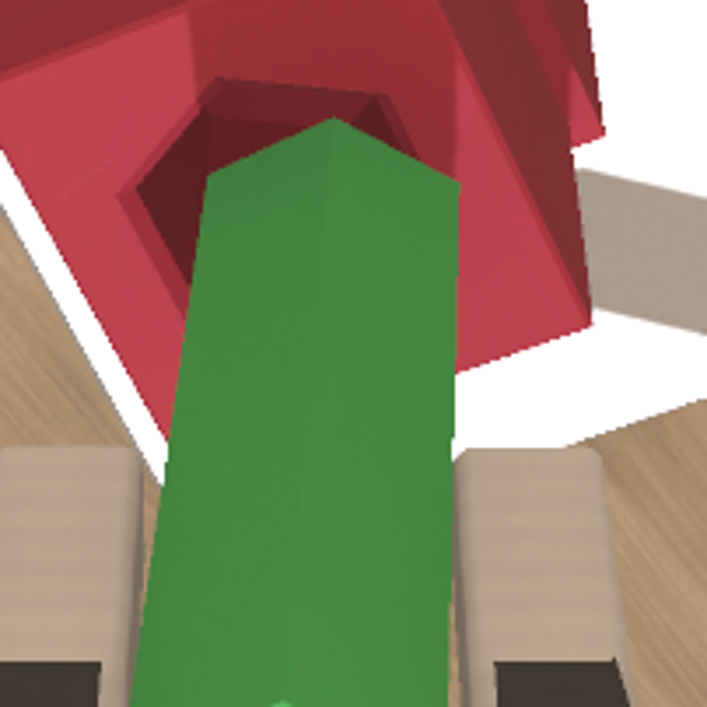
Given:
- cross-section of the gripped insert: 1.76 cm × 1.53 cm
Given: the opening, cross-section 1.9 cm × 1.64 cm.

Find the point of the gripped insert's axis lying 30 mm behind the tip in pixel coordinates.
(306, 561)

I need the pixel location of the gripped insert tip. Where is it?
(333, 239)

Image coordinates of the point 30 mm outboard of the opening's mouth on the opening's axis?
(277, 515)

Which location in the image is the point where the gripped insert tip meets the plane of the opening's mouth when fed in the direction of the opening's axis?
(333, 202)

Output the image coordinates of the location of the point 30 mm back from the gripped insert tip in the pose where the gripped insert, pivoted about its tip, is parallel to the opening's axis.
(332, 554)

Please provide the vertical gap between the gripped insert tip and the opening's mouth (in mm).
4.1 mm

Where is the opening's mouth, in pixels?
(285, 212)

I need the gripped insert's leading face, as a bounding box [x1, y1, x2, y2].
[208, 124, 459, 350]

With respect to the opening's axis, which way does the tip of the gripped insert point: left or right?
right

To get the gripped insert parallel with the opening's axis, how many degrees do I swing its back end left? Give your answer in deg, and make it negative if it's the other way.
-3

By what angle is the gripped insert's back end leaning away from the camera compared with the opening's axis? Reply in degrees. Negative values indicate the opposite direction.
1

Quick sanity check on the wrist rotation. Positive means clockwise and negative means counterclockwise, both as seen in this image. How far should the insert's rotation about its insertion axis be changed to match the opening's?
-24°

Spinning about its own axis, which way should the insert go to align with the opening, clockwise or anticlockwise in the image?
It should go anticlockwise.

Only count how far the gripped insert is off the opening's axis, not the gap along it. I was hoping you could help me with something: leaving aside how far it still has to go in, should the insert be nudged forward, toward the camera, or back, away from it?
back
